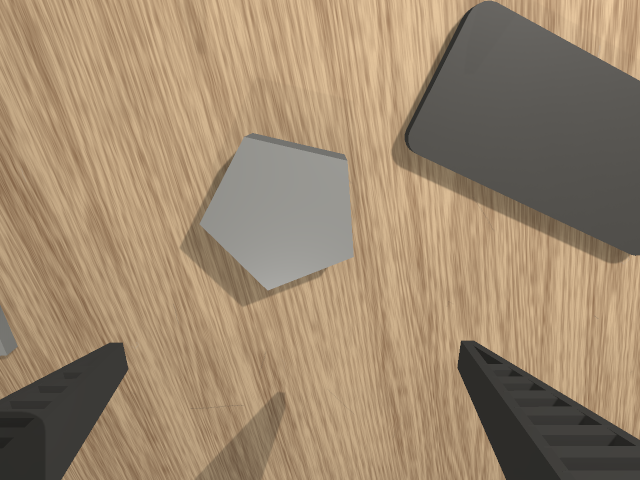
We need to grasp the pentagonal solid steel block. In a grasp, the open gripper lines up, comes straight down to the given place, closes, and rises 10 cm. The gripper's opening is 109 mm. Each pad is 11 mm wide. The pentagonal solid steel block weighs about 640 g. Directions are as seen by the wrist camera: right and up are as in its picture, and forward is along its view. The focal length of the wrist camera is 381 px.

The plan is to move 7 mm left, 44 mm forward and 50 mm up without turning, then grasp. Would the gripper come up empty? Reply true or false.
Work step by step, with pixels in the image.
Open fingertips: (161, 212) and (407, 210)
Their height above the table: 31 mm
Way in: clear.
Between the pads: nothing. They close 9 mm short of it.
Answer: true

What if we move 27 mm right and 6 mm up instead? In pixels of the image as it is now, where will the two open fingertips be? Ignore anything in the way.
(208, 336) and (542, 334)

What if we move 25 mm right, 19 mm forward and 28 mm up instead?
(217, 267) and (507, 265)

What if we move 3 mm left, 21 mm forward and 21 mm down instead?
(145, 394) and (431, 392)

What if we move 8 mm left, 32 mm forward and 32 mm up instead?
(146, 253) and (410, 251)

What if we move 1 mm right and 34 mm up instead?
(127, 252) and (461, 250)

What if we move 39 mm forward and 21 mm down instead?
(172, 378) and (425, 376)
